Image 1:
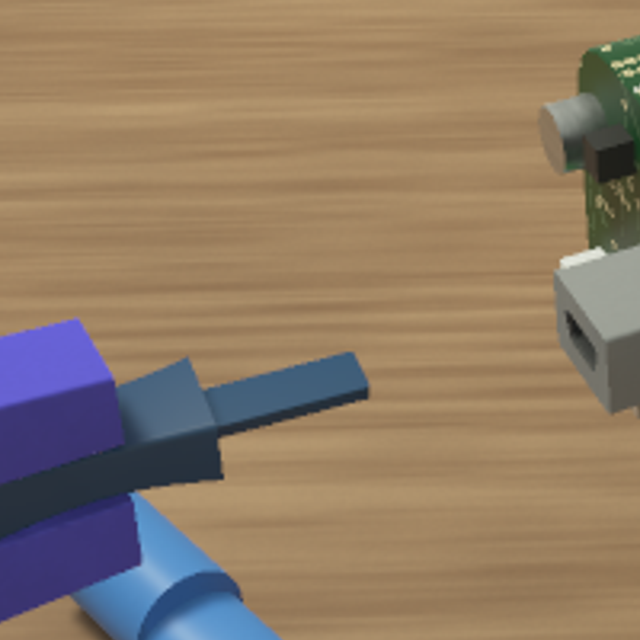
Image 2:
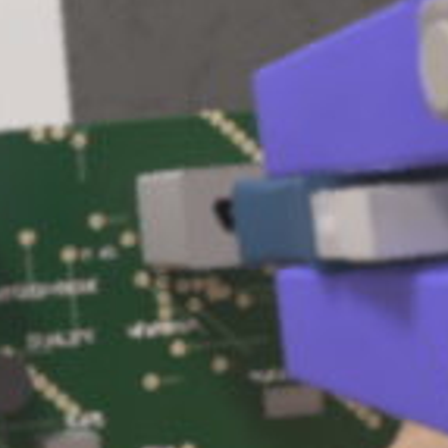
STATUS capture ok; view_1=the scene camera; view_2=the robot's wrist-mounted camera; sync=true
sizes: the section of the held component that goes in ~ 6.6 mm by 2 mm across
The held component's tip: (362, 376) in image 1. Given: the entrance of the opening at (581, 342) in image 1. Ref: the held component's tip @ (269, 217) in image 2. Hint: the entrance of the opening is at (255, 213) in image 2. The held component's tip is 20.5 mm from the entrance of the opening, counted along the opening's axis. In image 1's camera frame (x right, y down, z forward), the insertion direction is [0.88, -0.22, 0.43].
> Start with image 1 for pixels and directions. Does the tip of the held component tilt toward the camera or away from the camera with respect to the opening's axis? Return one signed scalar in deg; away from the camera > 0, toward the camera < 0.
-3
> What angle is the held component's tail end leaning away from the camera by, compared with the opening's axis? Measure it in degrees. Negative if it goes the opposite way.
3
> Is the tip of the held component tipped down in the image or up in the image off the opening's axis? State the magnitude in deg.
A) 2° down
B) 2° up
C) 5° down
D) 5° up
A
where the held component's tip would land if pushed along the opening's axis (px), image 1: (561, 315)
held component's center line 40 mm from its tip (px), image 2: (422, 215)
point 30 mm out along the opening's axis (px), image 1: (284, 434)
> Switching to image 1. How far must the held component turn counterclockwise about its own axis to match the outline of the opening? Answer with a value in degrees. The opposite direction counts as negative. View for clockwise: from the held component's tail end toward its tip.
-1
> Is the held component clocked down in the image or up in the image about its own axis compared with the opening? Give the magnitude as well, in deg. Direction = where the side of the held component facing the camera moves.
up, 1°
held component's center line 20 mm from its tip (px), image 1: (154, 431)
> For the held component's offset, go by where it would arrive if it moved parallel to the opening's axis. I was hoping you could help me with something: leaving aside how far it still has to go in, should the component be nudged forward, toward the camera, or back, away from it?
forward
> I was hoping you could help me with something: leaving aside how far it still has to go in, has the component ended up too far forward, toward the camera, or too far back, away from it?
back
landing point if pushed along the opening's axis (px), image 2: (201, 219)
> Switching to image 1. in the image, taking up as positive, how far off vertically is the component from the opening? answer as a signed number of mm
+3.1 mm
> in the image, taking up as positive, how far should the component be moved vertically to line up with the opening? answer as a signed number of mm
-3.1 mm
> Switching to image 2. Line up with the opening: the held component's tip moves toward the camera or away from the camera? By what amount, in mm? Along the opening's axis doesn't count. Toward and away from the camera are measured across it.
away, 5.2 mm
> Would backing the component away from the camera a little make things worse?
No
